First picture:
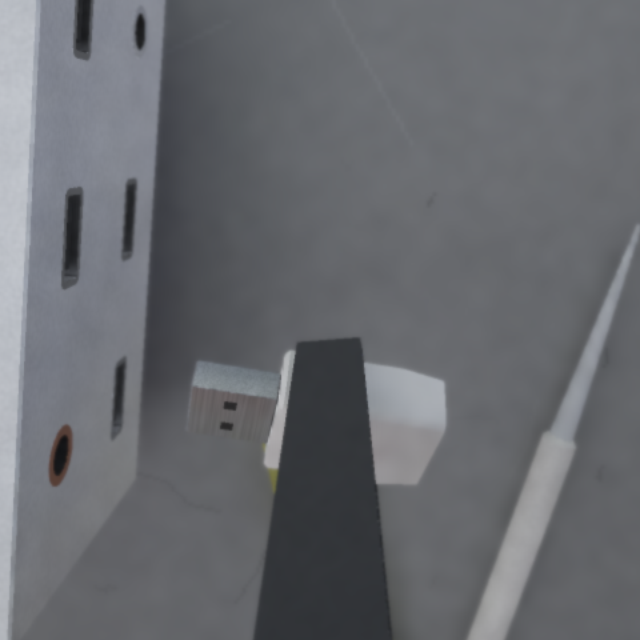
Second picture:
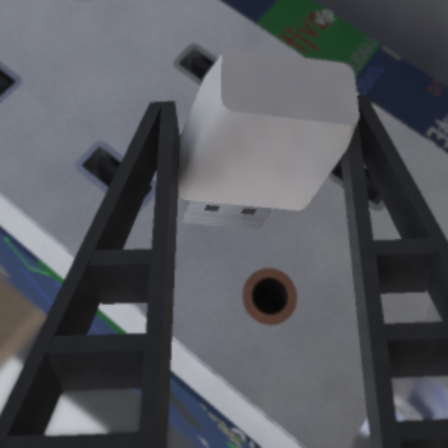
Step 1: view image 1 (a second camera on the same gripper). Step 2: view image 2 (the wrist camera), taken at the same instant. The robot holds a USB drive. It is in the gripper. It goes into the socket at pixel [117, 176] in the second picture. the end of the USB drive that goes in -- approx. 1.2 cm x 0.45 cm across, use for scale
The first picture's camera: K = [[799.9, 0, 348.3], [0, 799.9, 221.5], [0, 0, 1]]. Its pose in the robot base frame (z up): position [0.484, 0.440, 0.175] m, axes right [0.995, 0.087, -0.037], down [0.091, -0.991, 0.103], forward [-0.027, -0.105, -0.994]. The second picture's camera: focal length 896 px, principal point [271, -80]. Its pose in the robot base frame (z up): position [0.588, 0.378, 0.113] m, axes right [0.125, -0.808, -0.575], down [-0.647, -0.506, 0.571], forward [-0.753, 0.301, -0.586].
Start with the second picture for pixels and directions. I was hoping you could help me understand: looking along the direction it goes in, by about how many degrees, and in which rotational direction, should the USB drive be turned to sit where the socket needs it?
37° clockwise
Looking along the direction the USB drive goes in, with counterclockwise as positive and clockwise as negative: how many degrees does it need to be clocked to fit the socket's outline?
-37°
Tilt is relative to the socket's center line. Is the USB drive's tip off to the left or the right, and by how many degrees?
The left, 9°
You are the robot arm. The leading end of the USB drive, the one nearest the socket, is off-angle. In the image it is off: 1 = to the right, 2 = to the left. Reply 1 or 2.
2
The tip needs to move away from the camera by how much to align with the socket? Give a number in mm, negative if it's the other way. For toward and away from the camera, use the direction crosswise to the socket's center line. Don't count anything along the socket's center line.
13
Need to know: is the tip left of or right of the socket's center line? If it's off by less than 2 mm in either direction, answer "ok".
Right
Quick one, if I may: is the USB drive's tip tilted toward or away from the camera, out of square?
Toward
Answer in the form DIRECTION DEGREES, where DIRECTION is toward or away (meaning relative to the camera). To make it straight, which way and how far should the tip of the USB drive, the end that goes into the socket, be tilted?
away 2
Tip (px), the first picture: [191, 396]
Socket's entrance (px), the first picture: [72, 237]
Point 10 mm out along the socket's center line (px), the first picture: [142, 244]
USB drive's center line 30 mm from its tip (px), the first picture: [395, 428]
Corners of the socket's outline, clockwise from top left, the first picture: [68, 195], [80, 193], [76, 277], [63, 283]
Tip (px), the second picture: [221, 211]
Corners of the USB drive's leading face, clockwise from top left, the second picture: [181, 193], [260, 200], [260, 230], [180, 223]
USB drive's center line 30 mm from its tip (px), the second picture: [278, 107]
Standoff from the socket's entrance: 19 mm
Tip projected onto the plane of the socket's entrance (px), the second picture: [211, 257]
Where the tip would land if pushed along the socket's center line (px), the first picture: [62, 383]
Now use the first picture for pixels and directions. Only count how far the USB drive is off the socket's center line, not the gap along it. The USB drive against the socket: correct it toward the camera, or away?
toward the camera
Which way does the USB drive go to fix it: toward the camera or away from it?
Toward the camera, 4 mm.
